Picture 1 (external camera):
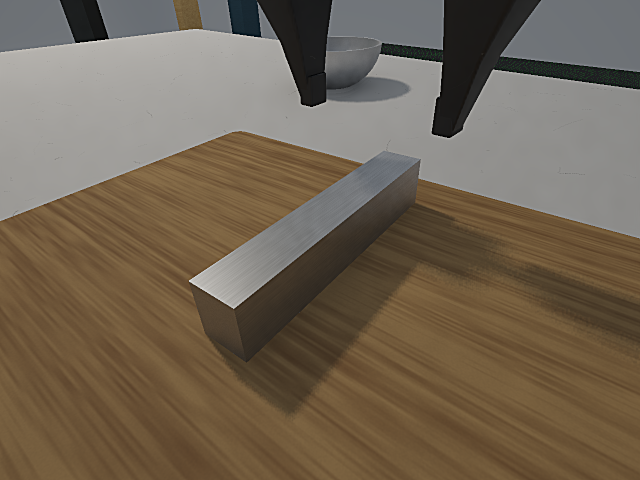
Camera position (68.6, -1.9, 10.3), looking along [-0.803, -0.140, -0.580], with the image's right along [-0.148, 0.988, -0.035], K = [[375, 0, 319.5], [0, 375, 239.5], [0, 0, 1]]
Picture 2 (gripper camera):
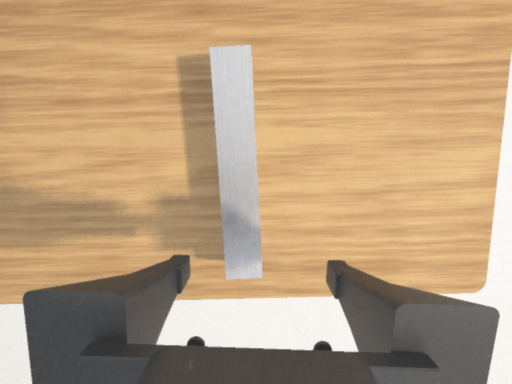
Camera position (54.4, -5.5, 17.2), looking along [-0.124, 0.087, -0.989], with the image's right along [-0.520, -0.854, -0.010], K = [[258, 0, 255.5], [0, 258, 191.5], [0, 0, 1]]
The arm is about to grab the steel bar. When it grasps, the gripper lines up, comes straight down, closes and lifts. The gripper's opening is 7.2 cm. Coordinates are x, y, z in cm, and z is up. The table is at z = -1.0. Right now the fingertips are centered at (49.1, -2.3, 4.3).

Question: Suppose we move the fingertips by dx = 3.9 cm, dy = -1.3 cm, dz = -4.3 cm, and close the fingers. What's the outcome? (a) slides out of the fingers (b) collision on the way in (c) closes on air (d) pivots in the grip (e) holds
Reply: e

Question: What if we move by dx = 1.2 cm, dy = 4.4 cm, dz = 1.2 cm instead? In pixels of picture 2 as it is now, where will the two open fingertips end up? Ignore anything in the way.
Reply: (95, 300) and (241, 306)

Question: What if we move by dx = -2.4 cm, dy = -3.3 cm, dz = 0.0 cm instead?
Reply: (267, 273) and (402, 277)

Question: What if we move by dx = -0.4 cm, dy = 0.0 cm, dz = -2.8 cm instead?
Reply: (205, 252) and (318, 256)
